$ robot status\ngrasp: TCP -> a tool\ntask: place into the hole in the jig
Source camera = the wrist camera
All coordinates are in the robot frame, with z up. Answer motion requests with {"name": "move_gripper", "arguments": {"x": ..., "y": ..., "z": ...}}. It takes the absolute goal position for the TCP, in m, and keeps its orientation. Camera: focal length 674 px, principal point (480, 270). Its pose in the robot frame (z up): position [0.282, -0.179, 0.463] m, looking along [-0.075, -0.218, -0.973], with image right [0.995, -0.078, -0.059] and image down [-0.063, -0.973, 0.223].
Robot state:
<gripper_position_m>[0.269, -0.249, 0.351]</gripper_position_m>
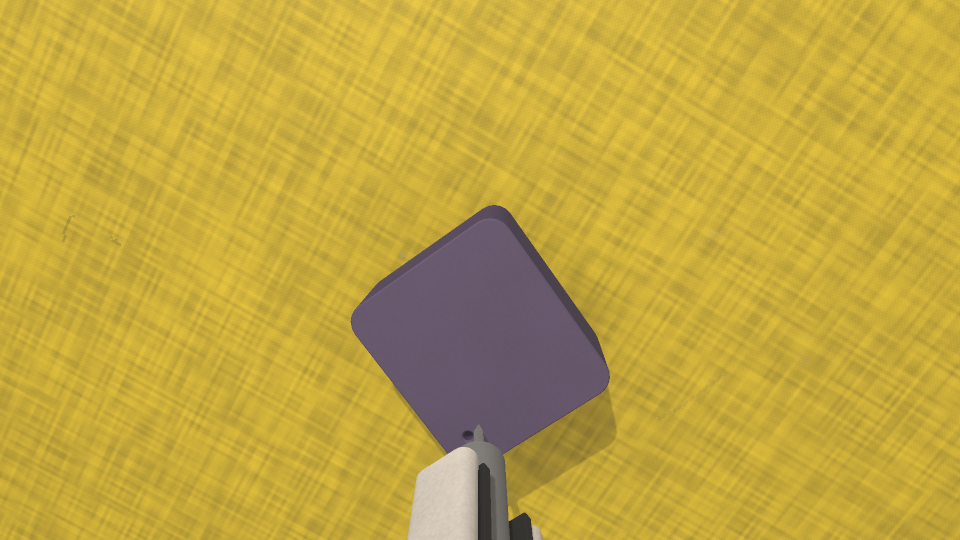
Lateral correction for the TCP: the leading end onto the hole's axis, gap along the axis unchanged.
{"name": "move_gripper", "arguments": {"x": 0.266, "y": -0.254, "z": 0.351}}
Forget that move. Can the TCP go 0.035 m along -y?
{"name": "move_gripper", "arguments": {"x": 0.269, "y": -0.284, "z": 0.351}}
